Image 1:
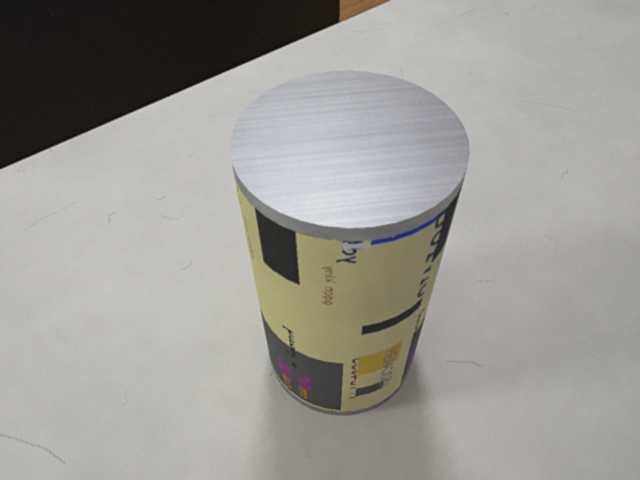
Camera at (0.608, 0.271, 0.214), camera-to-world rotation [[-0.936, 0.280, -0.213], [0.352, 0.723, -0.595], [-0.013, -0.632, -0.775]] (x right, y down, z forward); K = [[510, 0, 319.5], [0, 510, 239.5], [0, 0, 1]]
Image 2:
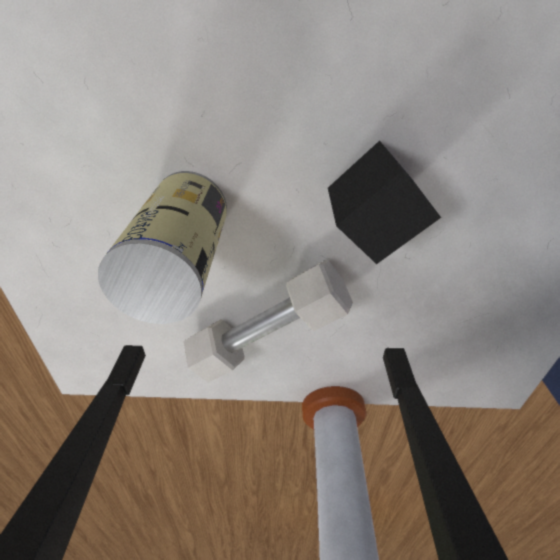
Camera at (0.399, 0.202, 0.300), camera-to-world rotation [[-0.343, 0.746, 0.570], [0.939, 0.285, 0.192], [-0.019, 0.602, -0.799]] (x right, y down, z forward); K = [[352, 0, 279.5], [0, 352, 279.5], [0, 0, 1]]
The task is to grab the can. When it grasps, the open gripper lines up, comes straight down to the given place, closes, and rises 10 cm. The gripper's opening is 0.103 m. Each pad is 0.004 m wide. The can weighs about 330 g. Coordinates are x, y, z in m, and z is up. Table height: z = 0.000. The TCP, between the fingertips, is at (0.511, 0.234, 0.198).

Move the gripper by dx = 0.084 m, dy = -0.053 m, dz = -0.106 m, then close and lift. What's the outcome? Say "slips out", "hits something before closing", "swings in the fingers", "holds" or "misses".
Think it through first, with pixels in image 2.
Open fingertips: (106, 298) and (238, 299)
Their height above the table: 0.092 m
Way in: clear.
The fingers overlap it by 0.025 m from their tips.
They meet a corner or a slope.
That's too steep for friction to hold.
Answer: slips out
